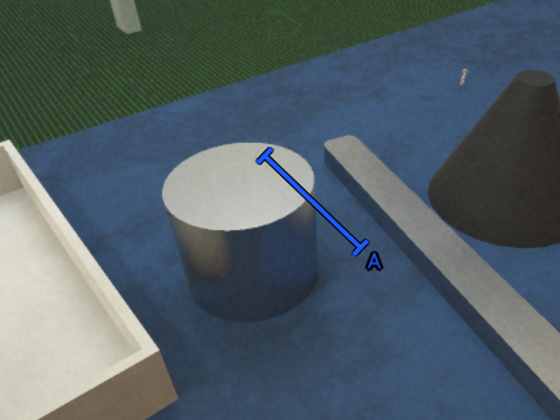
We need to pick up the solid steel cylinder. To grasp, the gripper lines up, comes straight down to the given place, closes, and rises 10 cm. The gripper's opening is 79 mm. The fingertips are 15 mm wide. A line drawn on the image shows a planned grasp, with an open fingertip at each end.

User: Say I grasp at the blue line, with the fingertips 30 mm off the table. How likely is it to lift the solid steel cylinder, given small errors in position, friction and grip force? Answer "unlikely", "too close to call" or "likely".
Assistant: unlikely
